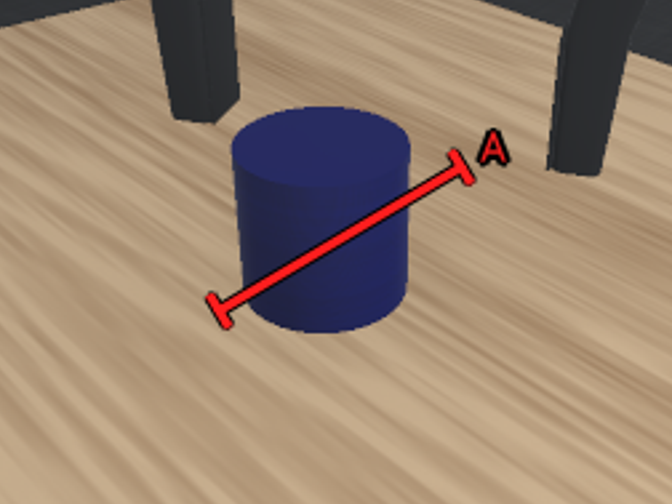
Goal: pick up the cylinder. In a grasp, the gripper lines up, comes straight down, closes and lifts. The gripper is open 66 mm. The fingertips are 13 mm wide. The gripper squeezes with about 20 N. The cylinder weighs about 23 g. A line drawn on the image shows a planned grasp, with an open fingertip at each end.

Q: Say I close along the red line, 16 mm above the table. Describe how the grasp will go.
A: It's held firmly, and lifts cleanly.
